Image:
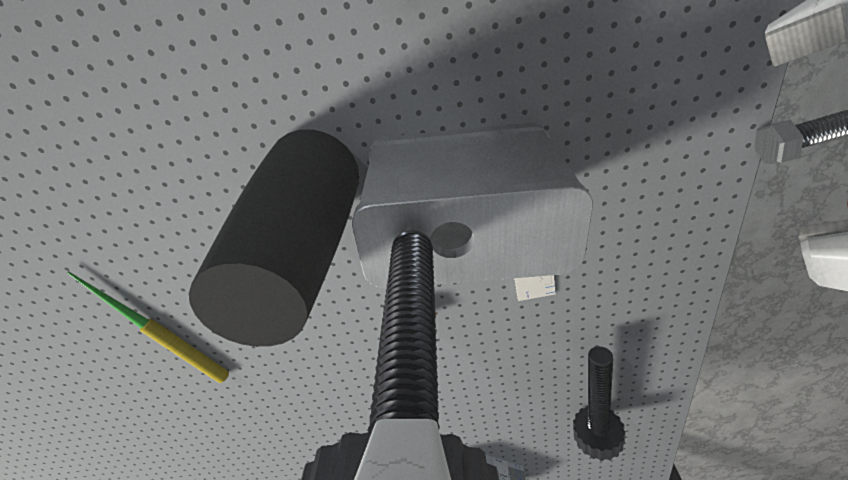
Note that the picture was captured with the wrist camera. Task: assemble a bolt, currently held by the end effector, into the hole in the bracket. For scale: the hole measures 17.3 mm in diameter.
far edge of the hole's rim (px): (452, 258)

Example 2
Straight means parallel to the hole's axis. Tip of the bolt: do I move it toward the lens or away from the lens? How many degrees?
Toward the lens, 4°
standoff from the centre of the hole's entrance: 4.5 mm

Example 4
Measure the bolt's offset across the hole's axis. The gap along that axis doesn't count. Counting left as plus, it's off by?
15.4 mm

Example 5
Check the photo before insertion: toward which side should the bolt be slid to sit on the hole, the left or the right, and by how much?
The right, 15.4 mm
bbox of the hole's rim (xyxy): [430, 222, 474, 258]
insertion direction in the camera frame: [-0.01, -0.57, 0.82]
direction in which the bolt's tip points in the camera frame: [0.00, -0.51, 0.86]
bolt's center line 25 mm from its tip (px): (410, 287)
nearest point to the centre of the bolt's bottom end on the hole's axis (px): (452, 247)

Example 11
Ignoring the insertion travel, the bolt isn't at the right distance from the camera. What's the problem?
It's too close to the camera.

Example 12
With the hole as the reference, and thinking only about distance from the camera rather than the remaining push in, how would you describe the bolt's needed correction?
Further from the camera
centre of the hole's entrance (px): (452, 240)
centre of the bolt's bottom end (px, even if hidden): (412, 247)
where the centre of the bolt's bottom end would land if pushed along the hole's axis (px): (412, 240)
